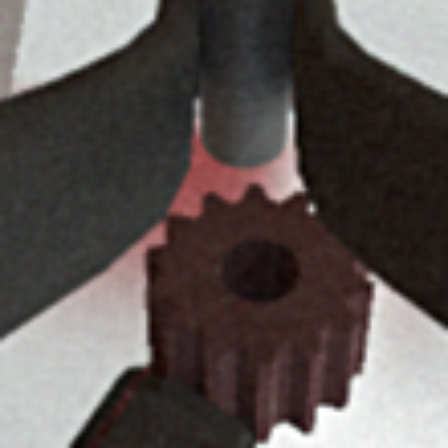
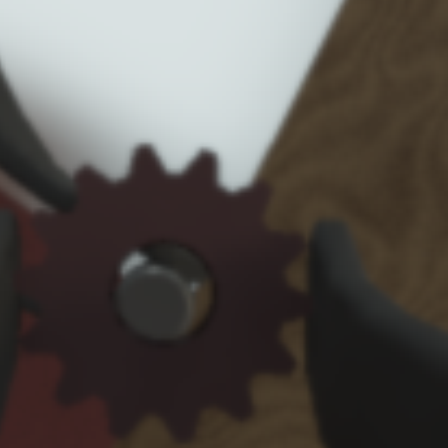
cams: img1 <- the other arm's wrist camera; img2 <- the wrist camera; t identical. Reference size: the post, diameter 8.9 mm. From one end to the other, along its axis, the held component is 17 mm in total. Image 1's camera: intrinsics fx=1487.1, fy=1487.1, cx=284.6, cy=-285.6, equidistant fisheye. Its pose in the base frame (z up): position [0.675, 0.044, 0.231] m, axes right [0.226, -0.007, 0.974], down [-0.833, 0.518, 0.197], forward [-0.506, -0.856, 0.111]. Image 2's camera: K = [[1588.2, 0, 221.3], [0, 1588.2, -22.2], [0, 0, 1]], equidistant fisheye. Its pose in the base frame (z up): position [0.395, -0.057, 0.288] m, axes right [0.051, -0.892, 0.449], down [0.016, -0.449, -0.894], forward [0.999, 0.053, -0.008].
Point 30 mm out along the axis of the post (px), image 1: [239, 314]
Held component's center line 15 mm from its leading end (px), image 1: [256, 345]
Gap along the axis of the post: 0.0216 m
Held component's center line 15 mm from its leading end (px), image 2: [163, 293]
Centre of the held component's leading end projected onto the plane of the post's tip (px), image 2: [163, 290]
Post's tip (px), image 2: [153, 306]
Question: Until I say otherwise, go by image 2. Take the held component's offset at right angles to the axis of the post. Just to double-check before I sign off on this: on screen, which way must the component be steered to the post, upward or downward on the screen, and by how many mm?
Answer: Downward, 1.8 mm
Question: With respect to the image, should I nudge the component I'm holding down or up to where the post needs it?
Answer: down
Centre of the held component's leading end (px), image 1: [259, 270]
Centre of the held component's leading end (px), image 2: [163, 292]
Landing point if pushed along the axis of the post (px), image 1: [264, 140]
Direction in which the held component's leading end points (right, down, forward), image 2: [-0.04, 0.19, 0.98]
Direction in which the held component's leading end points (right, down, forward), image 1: [0.03, -0.85, -0.52]
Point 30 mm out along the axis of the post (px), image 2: [151, 312]
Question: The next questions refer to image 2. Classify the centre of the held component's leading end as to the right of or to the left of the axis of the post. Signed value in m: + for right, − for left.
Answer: 0.0011
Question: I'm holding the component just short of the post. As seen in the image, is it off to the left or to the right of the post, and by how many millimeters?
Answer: To the right, 1.1 mm
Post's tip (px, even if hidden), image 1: [244, 141]
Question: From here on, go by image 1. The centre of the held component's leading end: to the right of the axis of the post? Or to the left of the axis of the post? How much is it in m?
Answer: Right, 0.0021 m
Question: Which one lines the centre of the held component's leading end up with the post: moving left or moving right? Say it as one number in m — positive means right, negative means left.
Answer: -0.0021
